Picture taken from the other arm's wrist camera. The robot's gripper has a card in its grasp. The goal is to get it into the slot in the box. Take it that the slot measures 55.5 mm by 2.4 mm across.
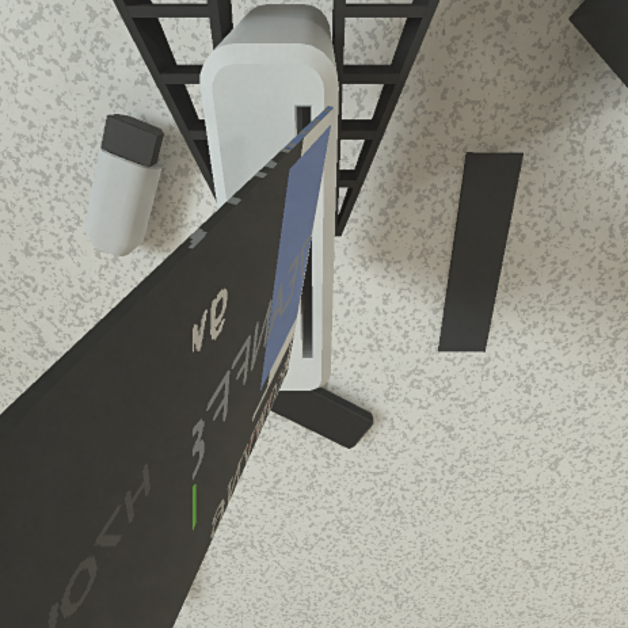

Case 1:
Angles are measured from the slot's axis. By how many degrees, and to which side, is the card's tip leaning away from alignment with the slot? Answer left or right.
15 degrees, right
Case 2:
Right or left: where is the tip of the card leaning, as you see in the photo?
right
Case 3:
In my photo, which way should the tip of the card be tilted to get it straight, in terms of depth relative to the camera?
Toward the camera
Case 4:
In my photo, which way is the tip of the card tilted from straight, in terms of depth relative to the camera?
Away from the camera
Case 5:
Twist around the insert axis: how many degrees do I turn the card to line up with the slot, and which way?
9°, counterclockwise
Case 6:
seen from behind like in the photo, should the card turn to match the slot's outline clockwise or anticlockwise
anticlockwise
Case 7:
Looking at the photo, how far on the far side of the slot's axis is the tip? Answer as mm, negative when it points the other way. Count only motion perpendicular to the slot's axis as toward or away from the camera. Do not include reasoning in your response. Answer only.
-3.3
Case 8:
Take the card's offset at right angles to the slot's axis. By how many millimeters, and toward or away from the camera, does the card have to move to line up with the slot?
3.3 mm away from the camera.
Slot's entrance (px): (306, 257)
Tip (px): (304, 264)
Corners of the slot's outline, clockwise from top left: (296, 107), (311, 107), (312, 358), (302, 358)
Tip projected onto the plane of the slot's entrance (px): (305, 242)
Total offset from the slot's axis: 3.3 mm
